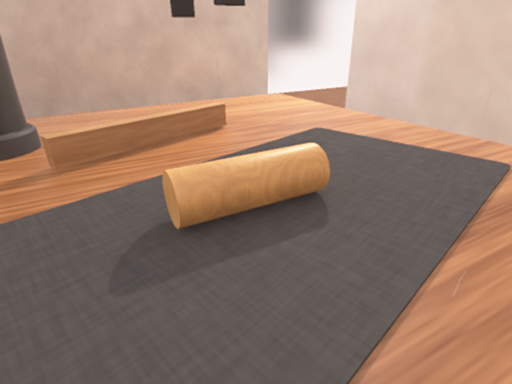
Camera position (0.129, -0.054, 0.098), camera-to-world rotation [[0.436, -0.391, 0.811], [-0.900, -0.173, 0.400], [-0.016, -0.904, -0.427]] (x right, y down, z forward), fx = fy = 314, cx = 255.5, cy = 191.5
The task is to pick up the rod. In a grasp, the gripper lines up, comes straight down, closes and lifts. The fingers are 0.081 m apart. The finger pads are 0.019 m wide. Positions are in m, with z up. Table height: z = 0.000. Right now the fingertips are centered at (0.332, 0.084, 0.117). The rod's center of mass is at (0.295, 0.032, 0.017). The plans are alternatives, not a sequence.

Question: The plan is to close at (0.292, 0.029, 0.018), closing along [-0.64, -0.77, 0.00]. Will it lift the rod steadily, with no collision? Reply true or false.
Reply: true

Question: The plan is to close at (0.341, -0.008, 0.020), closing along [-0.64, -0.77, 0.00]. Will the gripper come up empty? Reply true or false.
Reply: true

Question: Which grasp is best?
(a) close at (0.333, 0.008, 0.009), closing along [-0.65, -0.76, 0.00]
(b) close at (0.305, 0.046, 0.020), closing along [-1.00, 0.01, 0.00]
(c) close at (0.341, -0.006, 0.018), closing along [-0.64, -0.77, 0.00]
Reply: (a)

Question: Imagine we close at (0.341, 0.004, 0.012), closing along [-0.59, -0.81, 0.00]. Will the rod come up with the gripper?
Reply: Yes

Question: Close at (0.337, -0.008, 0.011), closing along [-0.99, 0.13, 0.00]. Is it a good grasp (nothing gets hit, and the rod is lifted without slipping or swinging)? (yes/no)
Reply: no
